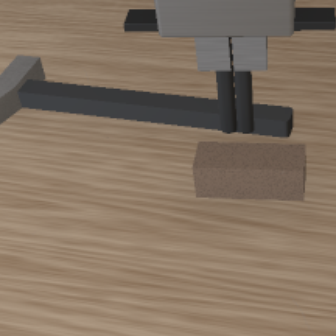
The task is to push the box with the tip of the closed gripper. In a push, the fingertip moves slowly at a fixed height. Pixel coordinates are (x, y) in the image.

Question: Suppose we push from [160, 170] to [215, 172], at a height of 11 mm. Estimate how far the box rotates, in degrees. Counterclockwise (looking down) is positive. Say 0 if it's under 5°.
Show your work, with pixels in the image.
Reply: In the image, it goes mostly right.
The center of mass is at [250, 171].
The push's line passes through the center of mass.
Pushing right, through the center of mass, slides it with almost no turn.
Answer: 0
